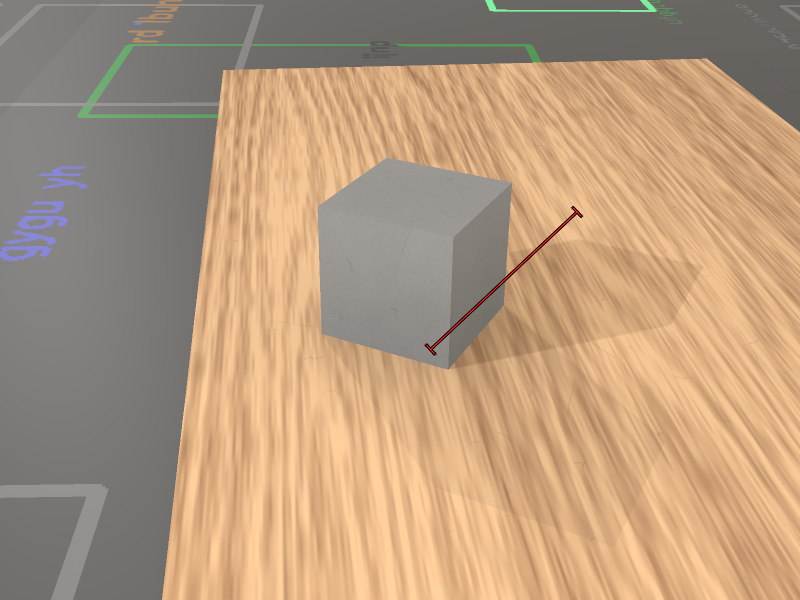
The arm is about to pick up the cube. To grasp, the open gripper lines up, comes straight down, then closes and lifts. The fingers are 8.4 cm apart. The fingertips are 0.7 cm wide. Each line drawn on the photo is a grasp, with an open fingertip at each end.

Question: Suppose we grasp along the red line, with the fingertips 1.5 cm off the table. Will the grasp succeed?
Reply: No.

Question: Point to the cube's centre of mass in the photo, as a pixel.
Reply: [416, 258]
